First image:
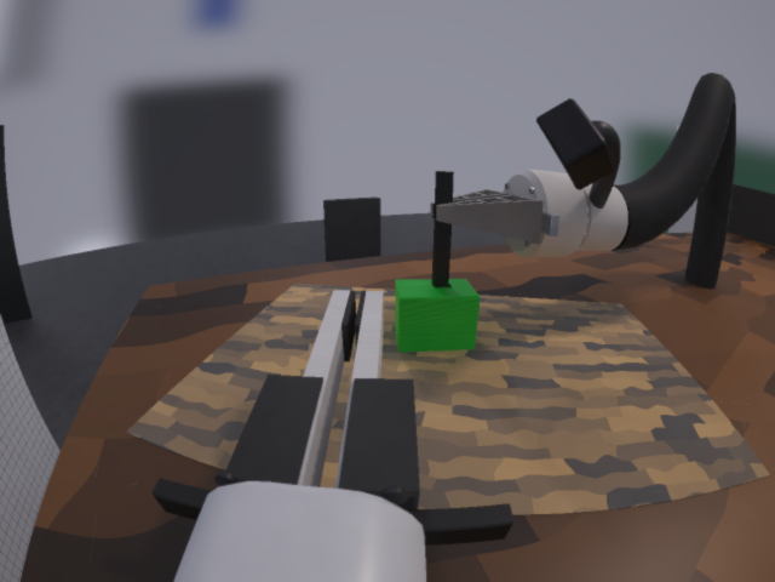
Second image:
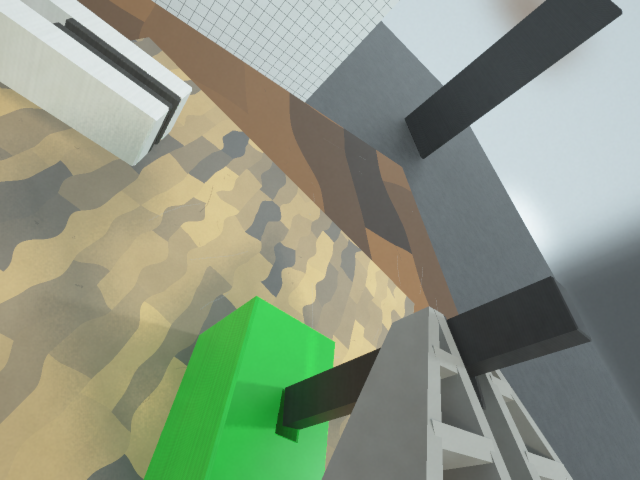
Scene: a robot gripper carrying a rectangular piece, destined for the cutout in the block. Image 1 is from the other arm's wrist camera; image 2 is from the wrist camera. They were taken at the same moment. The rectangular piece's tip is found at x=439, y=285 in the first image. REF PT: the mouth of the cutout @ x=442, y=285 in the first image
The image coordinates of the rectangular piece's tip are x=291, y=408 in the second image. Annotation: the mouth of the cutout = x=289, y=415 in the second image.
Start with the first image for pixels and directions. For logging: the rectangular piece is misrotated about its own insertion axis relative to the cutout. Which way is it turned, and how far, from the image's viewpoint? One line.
counterclockwise 7 degrees
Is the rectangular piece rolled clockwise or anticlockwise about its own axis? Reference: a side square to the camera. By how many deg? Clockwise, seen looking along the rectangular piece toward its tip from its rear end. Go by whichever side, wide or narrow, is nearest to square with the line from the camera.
Unclear from this view: somewhere between 12° clockwise and 26° anticlockwise. A closer look or another angle would help.
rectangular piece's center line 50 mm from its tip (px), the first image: x=443, y=213
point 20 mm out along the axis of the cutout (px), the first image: x=444, y=257
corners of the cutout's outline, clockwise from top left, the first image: x=433, y=284, x=449, y=284, x=452, y=287, x=435, y=287
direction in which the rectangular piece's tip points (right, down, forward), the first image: [0.00, 0.94, 0.35]
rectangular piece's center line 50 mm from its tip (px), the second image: x=437, y=355
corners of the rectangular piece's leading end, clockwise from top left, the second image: x=284, y=387, x=300, y=392, x=298, y=430, x=281, y=426
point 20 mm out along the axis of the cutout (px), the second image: x=338, y=398
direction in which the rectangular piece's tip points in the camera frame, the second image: [-0.67, 0.49, 0.57]
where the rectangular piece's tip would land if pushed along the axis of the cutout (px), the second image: x=291, y=408
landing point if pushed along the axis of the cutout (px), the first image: x=439, y=285
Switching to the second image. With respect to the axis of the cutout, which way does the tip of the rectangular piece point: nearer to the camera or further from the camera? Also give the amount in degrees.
0°
